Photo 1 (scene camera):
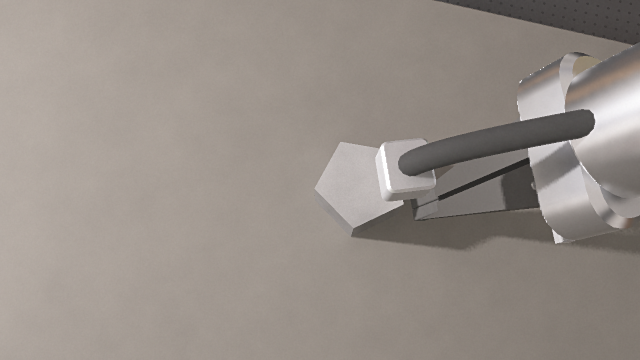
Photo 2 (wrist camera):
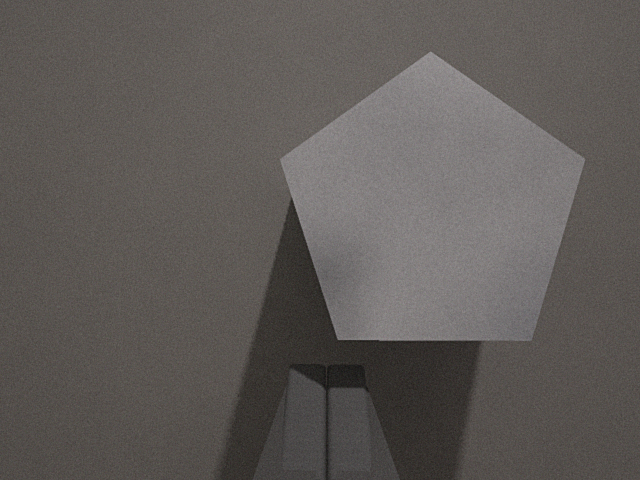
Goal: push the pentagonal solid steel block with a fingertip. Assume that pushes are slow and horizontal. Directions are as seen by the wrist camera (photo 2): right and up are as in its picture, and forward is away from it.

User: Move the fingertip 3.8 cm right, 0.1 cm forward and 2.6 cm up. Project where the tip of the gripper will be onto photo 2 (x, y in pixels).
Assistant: (478, 274)

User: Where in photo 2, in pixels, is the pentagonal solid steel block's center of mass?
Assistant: (414, 218)

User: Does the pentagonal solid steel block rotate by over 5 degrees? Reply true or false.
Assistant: true

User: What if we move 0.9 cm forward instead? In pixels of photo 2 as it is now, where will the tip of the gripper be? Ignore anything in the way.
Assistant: (325, 370)

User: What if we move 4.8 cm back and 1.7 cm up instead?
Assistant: (331, 363)

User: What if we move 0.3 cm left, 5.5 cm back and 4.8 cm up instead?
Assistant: (305, 139)

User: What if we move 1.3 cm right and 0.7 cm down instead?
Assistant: (377, 410)

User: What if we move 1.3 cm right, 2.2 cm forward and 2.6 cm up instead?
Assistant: (367, 271)
